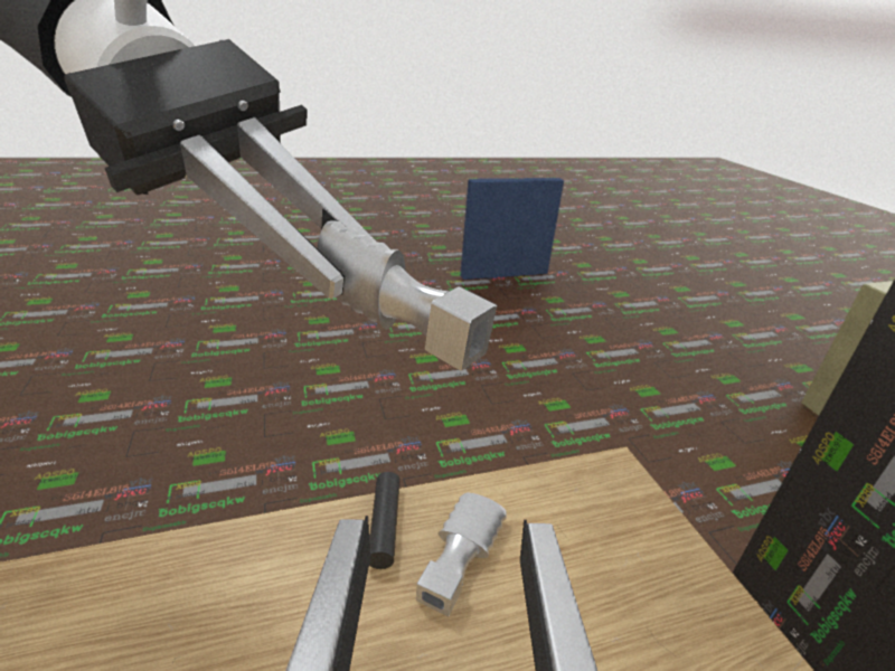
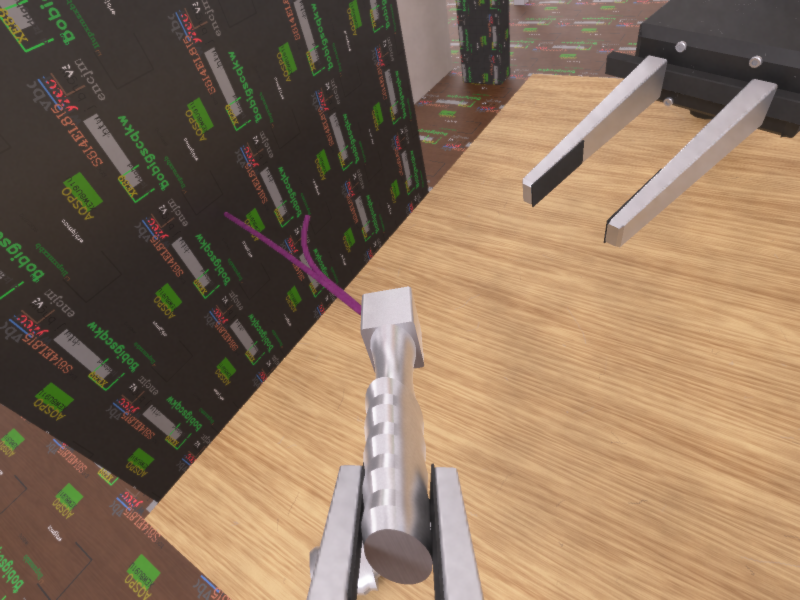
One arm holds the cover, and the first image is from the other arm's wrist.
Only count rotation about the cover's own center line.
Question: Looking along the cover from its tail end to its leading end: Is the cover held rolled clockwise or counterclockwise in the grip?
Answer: Counterclockwise
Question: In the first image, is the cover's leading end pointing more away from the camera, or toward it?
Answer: Toward
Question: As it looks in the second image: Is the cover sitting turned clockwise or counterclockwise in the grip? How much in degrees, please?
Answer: 12 deg counterclockwise
